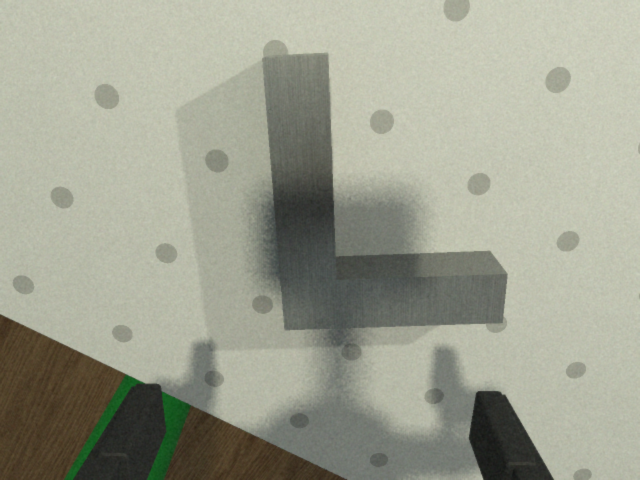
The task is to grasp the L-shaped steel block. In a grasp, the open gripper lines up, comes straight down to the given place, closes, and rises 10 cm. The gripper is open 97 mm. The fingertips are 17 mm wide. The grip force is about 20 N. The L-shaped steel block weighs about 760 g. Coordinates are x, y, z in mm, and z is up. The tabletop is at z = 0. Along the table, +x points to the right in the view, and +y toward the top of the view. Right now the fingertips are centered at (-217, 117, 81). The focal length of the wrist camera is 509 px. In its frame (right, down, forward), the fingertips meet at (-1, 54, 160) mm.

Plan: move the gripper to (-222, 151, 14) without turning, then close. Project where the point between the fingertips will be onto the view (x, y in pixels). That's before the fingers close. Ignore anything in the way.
(308, 235)

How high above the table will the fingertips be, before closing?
14 mm

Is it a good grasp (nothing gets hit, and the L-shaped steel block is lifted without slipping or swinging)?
Yes
